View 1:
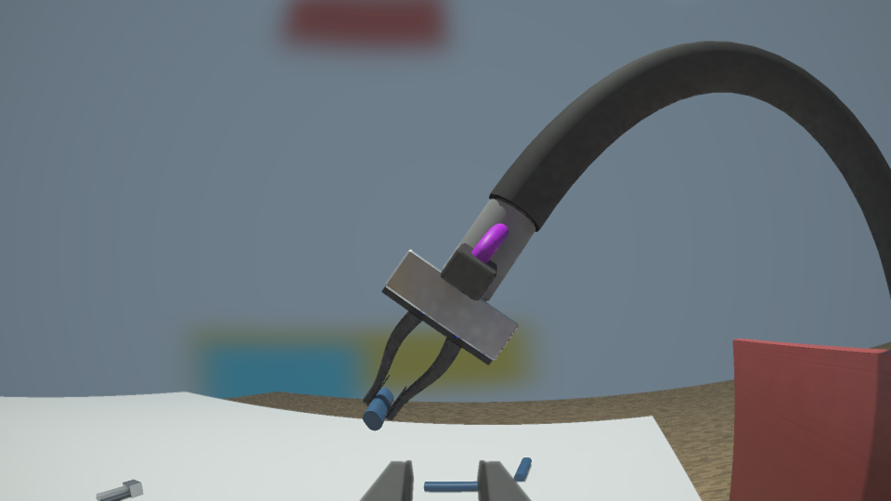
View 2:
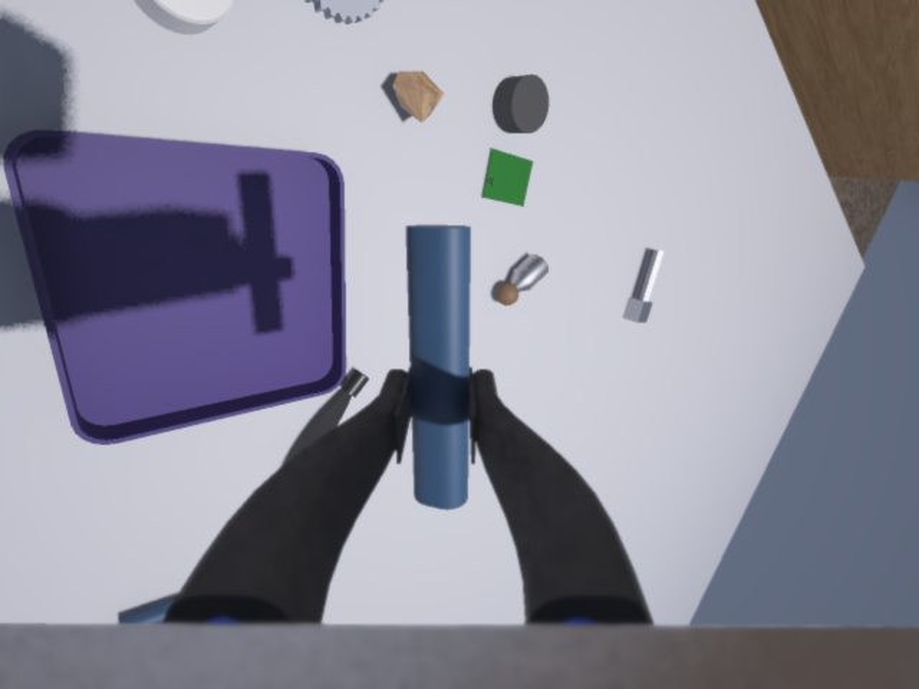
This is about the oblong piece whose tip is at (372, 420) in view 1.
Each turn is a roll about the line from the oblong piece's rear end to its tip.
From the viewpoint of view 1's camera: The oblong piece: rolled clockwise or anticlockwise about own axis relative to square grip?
clockwise
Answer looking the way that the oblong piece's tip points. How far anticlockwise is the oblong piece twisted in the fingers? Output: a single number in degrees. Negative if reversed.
19
